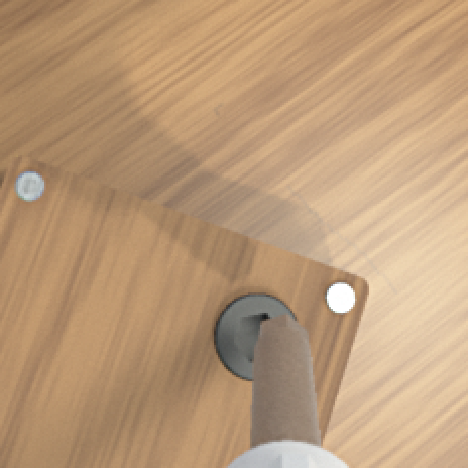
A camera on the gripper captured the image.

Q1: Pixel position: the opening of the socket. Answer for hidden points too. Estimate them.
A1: [258, 337]
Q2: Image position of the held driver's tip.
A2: [281, 339]
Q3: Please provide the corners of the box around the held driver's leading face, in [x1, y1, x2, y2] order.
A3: [260, 316, 303, 361]
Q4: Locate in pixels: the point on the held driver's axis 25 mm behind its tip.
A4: [283, 380]
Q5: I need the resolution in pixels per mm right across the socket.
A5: 5.0
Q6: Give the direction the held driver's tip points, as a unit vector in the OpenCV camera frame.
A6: [0.02, 0.00, 1.00]
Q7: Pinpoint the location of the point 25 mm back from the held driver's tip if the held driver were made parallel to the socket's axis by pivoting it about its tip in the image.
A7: [301, 339]
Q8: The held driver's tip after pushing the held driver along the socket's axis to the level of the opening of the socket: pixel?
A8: [263, 338]
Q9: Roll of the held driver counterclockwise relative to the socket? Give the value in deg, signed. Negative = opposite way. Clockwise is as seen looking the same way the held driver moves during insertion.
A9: +8.4
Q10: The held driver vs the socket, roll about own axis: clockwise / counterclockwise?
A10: counterclockwise
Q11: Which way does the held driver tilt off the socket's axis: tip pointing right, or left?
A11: right
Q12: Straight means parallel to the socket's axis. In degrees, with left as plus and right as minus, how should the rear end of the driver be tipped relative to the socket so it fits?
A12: -6.6°
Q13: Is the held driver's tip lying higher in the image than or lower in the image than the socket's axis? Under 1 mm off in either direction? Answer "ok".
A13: ok
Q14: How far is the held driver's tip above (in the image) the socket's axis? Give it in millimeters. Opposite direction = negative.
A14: 0
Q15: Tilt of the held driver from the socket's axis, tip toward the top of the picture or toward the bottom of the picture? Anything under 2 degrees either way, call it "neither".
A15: up
